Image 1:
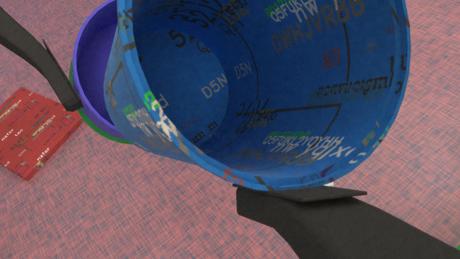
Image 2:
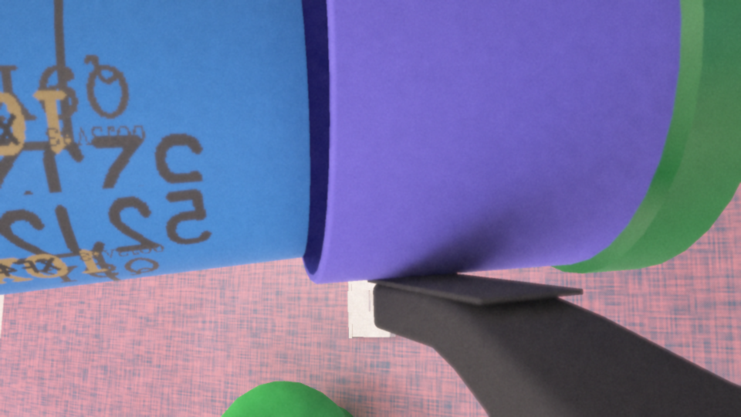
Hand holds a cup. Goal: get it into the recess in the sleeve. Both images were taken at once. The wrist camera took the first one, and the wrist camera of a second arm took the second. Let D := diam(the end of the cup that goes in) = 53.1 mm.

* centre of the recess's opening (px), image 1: [152, 65]
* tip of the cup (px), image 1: [170, 91]
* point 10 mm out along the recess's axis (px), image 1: [157, 60]
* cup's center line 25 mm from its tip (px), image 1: [187, 81]
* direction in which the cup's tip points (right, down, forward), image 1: [-0.38, 0.05, 0.92]
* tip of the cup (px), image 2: [289, 94]
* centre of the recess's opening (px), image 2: [299, 70]
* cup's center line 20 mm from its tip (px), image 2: [161, 97]
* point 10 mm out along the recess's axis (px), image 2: [227, 70]
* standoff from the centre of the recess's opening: 0.5 mm
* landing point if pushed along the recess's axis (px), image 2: [292, 94]
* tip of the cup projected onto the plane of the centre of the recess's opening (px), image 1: [170, 91]

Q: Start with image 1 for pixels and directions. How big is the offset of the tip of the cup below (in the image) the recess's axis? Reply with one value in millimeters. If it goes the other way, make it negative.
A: 10.4

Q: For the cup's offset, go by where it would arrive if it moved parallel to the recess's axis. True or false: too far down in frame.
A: True

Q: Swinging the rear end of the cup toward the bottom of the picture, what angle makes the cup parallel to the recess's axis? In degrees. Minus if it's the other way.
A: 0
